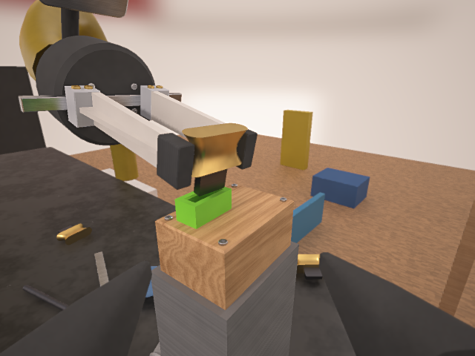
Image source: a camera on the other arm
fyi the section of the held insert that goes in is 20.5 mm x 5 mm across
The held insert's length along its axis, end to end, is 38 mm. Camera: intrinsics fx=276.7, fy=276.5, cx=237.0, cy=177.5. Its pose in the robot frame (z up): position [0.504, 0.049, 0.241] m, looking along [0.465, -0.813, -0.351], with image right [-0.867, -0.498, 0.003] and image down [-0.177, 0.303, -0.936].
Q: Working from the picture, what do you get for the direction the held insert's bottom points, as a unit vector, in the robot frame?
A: [0.19, -0.02, -0.98]
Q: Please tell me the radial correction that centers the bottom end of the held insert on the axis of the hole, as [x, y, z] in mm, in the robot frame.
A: [1.3, 3.4, 0.0]
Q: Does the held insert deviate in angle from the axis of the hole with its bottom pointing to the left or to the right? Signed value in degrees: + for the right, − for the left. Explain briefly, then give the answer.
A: Bottom at (209, 190)
30 mm back along its center line: (215, 143)
If it were straight, that would be at (207, 141)
The difference has a component of 7.5 px to the right
At about 1.8 px/mm, that's 7.5 / 1.8 = 4.2 mm
Its upper end leans asin(4.2 / 30) = 8° that way, so its bottom points to the left
So: -8
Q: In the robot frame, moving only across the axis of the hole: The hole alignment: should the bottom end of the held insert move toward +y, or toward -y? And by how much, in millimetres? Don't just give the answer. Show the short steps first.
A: Move to the right ≈ -3.1 mm, along [-0.80, -0.60, 0.00]
Move away from the viewer ≈ -2.0 mm, along [0.60, -0.80, 0.00]
y: -3.1 × -0.6 + -2.0 × -0.8 = 3.5 mm
So: +y, 3.5 mm
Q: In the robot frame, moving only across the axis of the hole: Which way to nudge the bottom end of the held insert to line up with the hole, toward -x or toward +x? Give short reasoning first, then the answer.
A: Move to the right ≈ -3.1 mm, along [-0.80, -0.60, 0.00]
Move away from the viewer ≈ -2.0 mm, along [0.60, -0.80, 0.00]
x: -3.1 × -0.8 + -2.0 × 0.6 = 1.3 mm
So: +x
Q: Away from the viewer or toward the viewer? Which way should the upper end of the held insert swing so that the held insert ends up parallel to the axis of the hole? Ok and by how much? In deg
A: Away, 8°
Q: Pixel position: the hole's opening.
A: (204, 193)
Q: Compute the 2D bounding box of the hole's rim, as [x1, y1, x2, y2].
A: [186, 186, 221, 201]
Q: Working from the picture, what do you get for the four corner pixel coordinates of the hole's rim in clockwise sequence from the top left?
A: (186, 198), (212, 186), (221, 189), (195, 201)
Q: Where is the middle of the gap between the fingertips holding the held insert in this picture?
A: (221, 158)
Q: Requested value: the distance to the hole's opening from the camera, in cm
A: 16.6 cm
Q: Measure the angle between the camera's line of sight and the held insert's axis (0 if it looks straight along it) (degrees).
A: 60°
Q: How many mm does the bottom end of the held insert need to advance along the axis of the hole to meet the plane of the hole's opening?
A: 1.2 mm
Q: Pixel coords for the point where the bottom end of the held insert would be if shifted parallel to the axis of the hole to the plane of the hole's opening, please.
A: (209, 192)
